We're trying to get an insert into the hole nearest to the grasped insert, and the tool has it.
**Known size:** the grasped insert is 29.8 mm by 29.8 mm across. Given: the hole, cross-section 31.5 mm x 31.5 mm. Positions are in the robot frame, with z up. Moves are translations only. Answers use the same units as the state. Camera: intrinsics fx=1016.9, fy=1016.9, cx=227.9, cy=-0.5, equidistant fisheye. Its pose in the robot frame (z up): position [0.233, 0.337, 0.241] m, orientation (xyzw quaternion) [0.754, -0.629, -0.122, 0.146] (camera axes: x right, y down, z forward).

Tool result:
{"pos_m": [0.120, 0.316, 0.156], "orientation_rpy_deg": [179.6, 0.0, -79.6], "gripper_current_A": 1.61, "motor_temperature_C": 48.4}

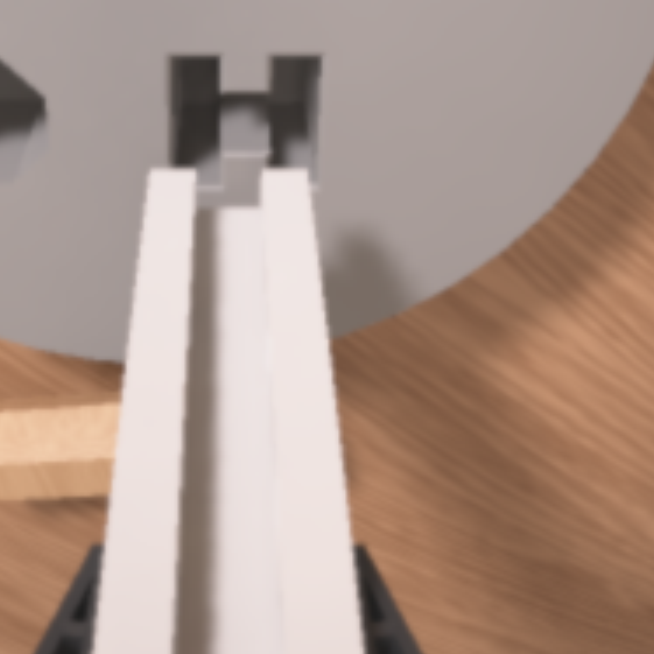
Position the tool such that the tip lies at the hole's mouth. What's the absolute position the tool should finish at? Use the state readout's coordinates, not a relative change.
[0.131, 0.314, 0.131]
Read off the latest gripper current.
1.61 A
